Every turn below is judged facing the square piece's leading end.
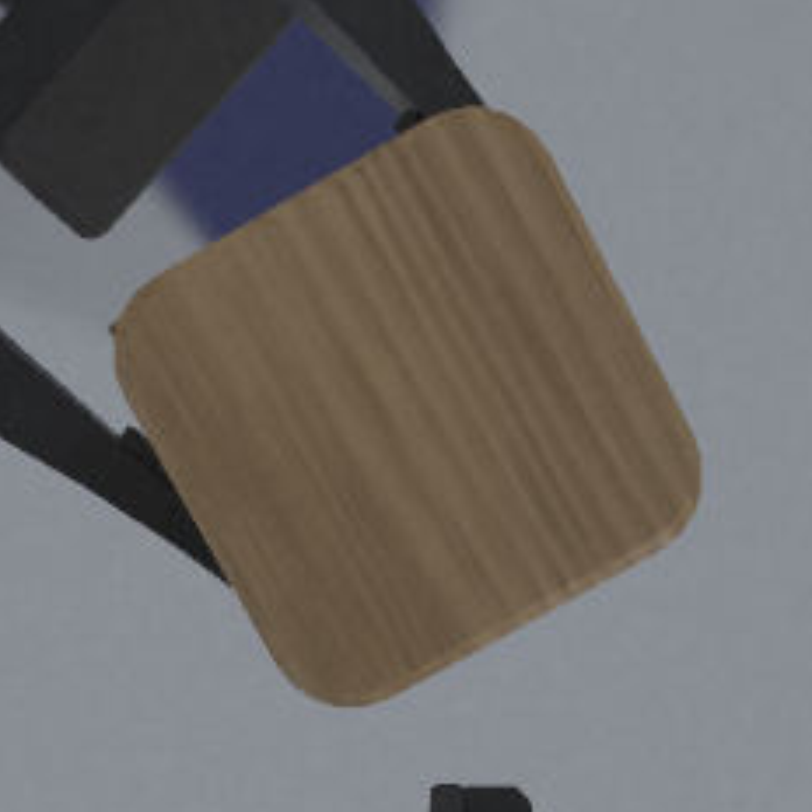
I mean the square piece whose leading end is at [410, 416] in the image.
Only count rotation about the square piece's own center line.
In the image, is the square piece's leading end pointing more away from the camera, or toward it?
toward

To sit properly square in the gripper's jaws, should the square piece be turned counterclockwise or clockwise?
counterclockwise
